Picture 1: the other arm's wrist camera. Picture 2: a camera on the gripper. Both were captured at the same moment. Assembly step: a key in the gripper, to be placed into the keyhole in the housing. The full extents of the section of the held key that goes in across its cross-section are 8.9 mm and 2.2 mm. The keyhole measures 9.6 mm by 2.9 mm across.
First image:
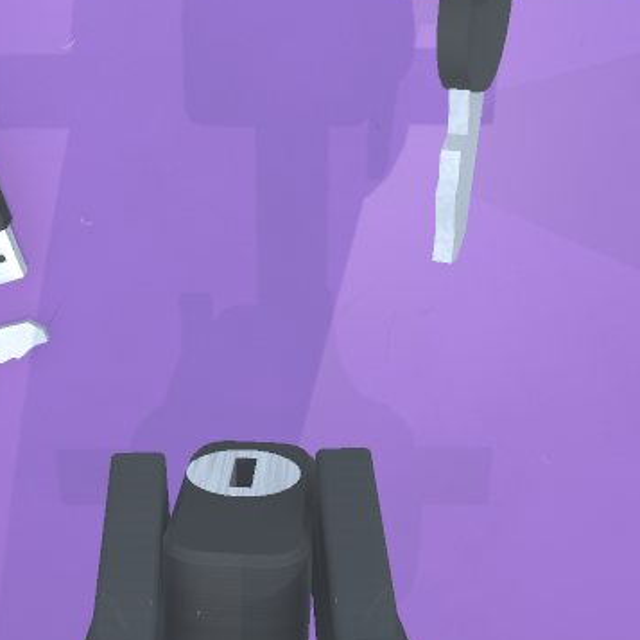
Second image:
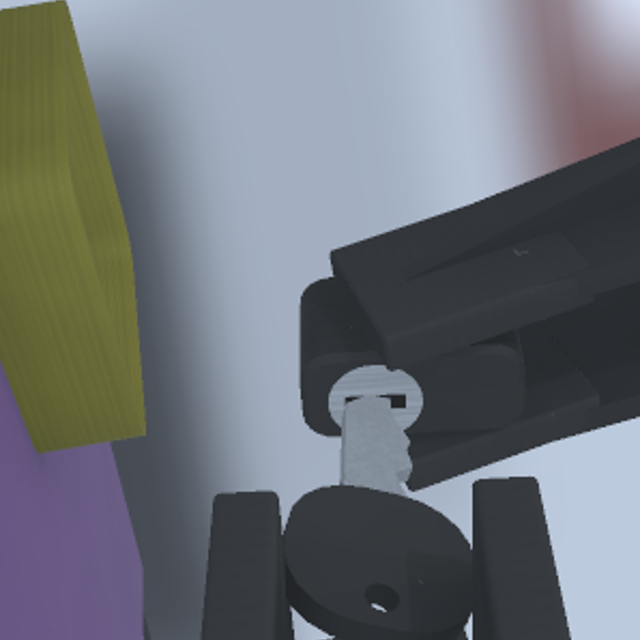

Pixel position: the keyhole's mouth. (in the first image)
(243, 472)
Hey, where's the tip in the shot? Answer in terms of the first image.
(444, 260)
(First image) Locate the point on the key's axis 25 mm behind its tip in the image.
(473, 39)
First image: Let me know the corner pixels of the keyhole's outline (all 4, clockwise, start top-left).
(235, 457), (257, 458), (251, 488), (228, 486)
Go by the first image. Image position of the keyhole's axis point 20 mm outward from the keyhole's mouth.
(245, 325)
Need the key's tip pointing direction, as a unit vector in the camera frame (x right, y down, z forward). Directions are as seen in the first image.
[-0.05, 0.95, 0.32]
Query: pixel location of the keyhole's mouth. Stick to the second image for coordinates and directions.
(375, 402)
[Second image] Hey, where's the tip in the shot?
(377, 403)
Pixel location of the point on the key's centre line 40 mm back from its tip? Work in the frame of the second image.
(378, 627)
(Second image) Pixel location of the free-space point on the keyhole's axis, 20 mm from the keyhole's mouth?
(381, 489)
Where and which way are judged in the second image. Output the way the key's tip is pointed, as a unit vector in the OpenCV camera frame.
[0.03, -0.58, 0.82]
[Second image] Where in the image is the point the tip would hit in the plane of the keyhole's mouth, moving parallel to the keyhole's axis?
(369, 278)
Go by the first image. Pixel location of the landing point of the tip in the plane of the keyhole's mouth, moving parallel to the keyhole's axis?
(427, 481)
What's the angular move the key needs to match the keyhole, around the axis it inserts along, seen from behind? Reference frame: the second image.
18.1 degrees counterclockwise
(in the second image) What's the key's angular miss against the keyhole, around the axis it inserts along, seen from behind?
18.1 degrees clockwise
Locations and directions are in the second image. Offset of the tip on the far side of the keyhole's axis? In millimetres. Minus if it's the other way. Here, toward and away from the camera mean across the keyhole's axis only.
-23.7
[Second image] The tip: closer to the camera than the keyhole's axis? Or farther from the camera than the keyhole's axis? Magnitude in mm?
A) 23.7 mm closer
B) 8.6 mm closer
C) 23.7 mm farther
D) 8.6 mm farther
A
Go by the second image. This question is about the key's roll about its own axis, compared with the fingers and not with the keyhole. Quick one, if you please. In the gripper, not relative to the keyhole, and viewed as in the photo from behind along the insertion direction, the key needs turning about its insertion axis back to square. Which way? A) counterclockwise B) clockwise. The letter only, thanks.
A
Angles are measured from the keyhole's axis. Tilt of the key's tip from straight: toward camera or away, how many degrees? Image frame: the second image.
Away, 3.3°
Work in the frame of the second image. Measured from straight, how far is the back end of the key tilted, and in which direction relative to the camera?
3.3°, toward the camera
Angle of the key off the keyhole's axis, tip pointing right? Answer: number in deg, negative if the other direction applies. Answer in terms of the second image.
2.2
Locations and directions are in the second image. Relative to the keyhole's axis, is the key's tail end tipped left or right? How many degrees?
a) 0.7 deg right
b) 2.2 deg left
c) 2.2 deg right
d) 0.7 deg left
b
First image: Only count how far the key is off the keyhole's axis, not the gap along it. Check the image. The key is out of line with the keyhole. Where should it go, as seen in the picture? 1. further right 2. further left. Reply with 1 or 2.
2
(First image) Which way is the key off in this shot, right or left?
It's off to the right.
